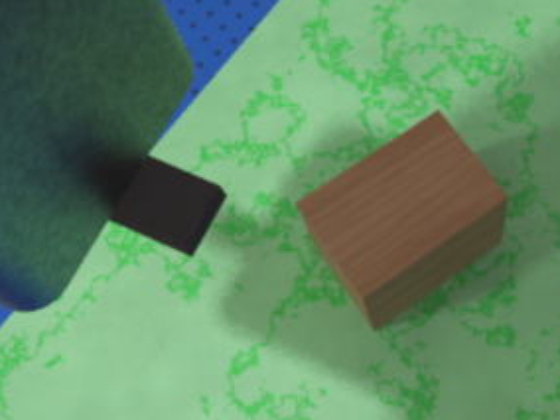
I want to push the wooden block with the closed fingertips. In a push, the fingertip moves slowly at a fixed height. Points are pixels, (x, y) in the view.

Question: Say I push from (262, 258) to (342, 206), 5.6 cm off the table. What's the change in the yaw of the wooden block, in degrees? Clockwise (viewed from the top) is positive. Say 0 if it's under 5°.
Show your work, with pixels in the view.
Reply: In the view, it goes mostly right.
The center of mass is at (405, 224). Projected to the push's height, it's at (402, 204).
The push's line passes above the center of mass.
Pushing right, above the center of mass, turns it clockwise.
Answer: 7
